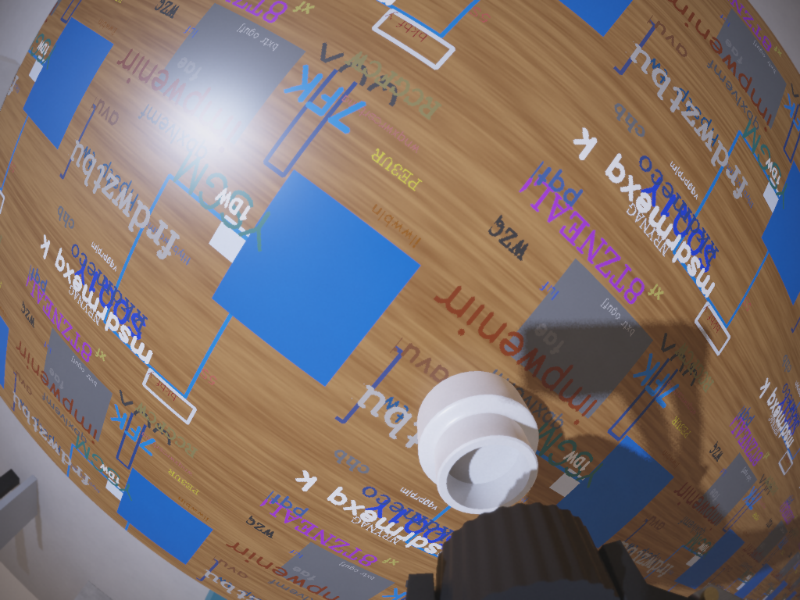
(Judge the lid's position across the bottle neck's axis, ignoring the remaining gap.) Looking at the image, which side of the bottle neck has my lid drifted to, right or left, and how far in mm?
Right, 0.7 mm

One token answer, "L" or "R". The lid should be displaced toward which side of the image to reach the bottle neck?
L

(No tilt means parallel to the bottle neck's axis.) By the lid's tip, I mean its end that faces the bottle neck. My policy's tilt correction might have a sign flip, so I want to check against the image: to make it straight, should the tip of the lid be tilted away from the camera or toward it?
The tip should be tilted toward the camera.

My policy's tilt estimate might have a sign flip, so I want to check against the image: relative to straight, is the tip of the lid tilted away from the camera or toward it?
The tip is tilted away from the camera.

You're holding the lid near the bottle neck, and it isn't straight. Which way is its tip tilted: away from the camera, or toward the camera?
away

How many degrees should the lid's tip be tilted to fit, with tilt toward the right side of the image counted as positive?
-3.1°

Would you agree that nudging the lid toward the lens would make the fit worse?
No

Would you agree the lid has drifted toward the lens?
No
